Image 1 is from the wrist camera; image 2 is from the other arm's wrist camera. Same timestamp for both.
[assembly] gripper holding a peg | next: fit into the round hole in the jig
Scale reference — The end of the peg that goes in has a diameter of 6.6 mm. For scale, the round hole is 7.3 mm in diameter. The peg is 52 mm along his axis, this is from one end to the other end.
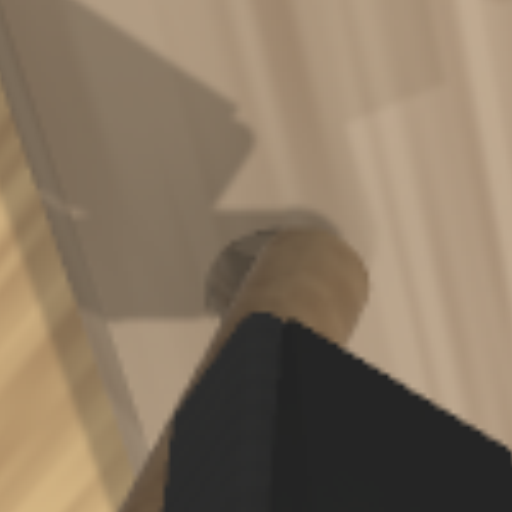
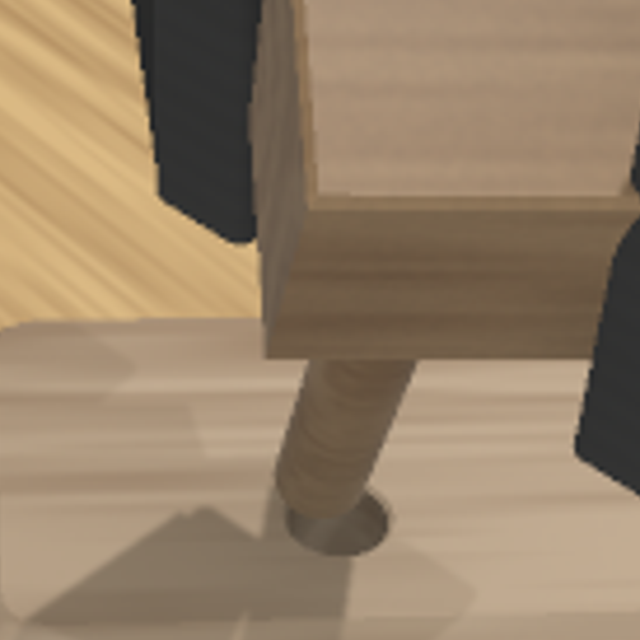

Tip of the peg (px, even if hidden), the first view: x=315, y=274
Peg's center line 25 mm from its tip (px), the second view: x=382, y=306
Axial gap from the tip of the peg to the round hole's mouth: 0.0011 m
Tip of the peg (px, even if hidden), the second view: x=319, y=478
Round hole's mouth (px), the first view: x=274, y=293
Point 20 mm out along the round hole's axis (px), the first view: x=293, y=486
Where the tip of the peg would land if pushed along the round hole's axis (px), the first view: x=314, y=264
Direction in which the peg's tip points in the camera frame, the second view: [-0.08, 0.27, 0.96]

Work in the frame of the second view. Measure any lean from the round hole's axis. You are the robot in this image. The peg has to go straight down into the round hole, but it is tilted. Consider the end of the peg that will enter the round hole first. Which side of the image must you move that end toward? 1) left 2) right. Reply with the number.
2

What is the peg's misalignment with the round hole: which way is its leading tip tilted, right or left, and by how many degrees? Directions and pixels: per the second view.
Left, 6 degrees
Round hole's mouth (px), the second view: x=338, y=515

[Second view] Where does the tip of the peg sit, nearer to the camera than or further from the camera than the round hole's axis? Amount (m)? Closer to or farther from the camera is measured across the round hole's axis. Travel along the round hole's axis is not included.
Further, 0.0023 m

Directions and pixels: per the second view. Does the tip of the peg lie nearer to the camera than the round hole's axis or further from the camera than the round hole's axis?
Further
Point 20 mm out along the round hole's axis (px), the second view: x=371, y=297
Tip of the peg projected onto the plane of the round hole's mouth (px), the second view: x=317, y=490

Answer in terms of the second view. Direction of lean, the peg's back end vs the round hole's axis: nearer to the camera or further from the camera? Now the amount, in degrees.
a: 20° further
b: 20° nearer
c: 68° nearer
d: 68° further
b

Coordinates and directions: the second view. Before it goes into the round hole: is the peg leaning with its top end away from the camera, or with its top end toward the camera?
toward

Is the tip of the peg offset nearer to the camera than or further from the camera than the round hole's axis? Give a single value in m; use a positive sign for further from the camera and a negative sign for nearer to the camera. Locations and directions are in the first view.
-0.0016
